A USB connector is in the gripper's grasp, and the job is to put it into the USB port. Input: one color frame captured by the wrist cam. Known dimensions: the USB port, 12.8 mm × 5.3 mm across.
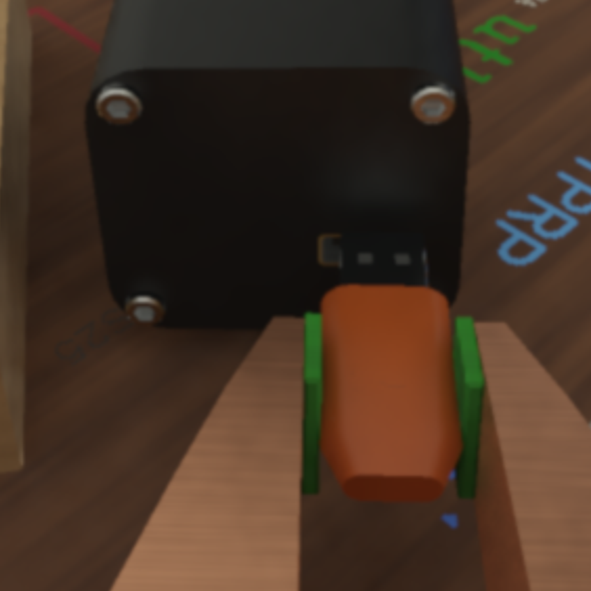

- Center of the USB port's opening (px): (364,249)
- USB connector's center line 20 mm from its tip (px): (386,348)
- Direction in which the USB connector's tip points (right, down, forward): [0.03, -0.55, 0.83]
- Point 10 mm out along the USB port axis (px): (365,299)
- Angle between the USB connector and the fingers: 12°
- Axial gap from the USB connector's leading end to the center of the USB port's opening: 3 mm
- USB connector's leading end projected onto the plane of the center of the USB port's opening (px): (380,226)
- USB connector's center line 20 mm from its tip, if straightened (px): (386,348)
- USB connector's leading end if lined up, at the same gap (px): (364,265)

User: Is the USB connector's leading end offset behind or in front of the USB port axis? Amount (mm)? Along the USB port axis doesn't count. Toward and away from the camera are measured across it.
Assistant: In front, 5 mm

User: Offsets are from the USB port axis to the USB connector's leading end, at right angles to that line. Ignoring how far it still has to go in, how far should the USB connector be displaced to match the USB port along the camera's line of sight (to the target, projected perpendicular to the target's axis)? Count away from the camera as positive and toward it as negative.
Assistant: +5 mm
